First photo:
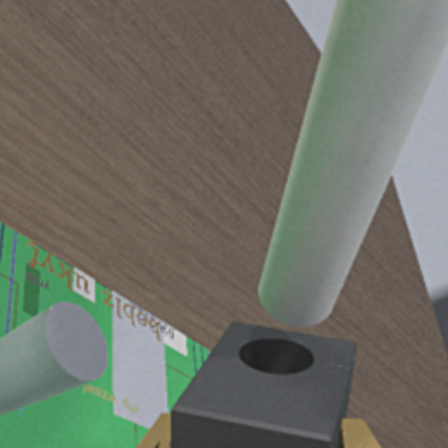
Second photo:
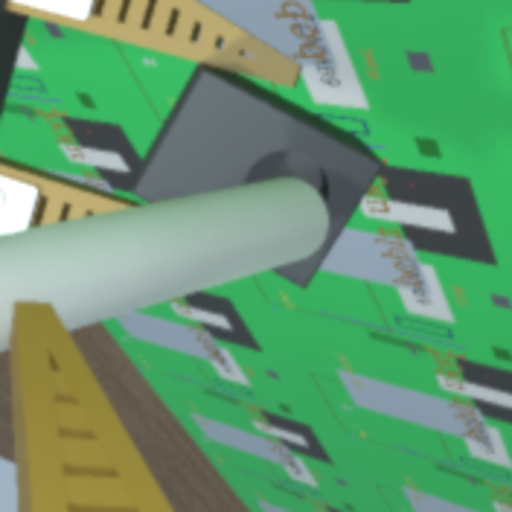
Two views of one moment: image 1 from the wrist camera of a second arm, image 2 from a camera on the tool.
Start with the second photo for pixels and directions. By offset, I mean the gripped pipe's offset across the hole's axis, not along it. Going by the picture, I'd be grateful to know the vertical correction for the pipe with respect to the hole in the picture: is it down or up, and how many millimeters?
Up, 2.6 mm

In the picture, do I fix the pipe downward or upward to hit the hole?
Fix it upward in the picture.

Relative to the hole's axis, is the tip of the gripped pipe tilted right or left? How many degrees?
right, 31°

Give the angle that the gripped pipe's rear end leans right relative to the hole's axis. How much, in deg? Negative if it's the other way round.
-31

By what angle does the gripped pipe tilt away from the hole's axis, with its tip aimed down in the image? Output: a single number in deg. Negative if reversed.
1
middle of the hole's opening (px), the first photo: [276, 355]
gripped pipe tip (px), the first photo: [296, 294]
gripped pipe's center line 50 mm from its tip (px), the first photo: [382, 51]
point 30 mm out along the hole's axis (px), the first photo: [290, 197]
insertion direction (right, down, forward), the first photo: [-0.07, 0.90, 0.44]
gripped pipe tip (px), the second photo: [288, 218]
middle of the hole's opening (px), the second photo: [285, 190]
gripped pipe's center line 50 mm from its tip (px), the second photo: [108, 264]
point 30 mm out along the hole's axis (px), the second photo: [299, 224]
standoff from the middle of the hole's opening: 12.3 mm
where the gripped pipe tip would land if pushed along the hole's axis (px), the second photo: [283, 205]
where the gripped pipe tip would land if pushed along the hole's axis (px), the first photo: [290, 355]
